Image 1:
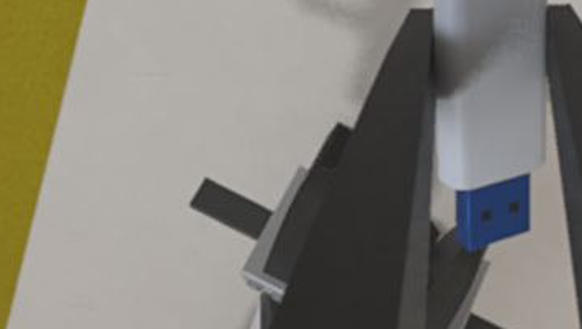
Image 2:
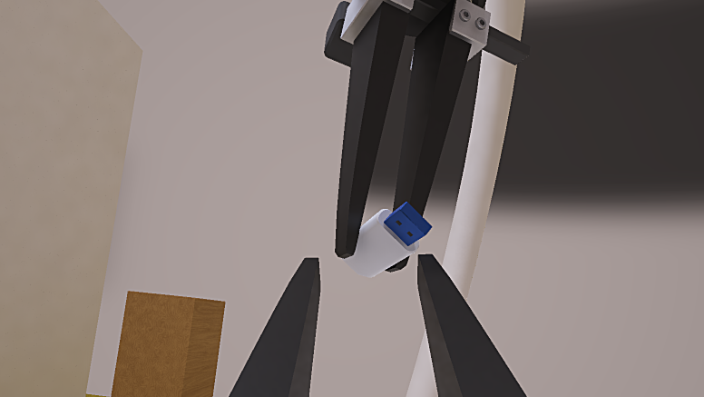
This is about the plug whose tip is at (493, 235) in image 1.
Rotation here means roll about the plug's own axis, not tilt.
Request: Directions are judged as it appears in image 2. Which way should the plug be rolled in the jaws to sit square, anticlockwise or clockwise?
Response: anticlockwise
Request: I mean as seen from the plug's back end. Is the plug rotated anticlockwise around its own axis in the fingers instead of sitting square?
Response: yes
